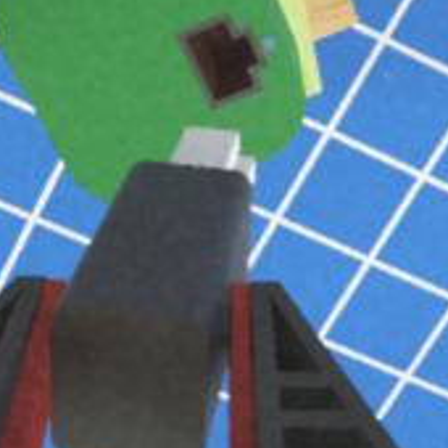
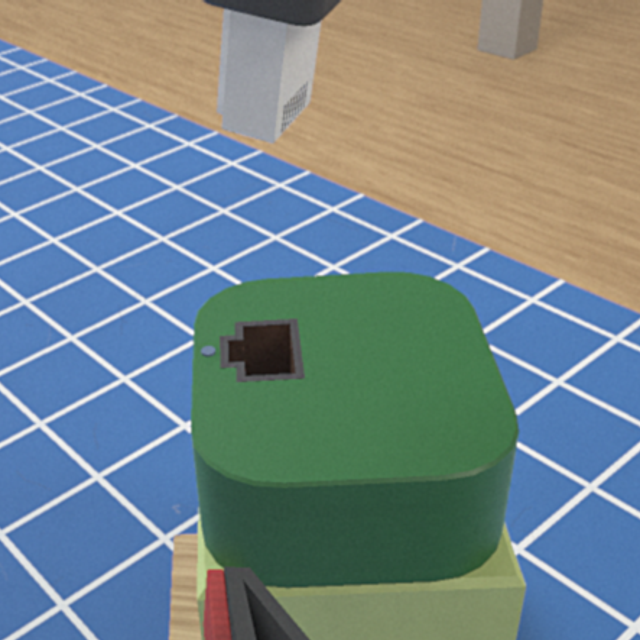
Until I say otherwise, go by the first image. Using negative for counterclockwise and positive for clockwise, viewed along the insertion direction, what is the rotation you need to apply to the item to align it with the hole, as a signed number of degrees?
-25°

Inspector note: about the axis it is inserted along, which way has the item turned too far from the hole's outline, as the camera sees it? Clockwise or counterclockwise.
clockwise

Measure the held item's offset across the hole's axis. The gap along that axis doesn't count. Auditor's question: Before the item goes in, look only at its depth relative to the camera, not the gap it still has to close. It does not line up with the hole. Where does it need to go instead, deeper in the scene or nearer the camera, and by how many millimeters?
Nearer the camera, 1 mm

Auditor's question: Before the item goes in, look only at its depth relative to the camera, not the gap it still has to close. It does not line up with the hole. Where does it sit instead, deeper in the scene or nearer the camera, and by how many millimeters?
Deeper in the scene, 1 mm

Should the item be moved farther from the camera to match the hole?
No

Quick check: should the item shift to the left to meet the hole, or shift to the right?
It should shift to the right.

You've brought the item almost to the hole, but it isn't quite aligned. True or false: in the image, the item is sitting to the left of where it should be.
True

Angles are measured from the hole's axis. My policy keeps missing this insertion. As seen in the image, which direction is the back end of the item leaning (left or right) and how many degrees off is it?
Left, 9 degrees

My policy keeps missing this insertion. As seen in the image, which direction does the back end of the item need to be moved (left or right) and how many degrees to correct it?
Right, 9 degrees
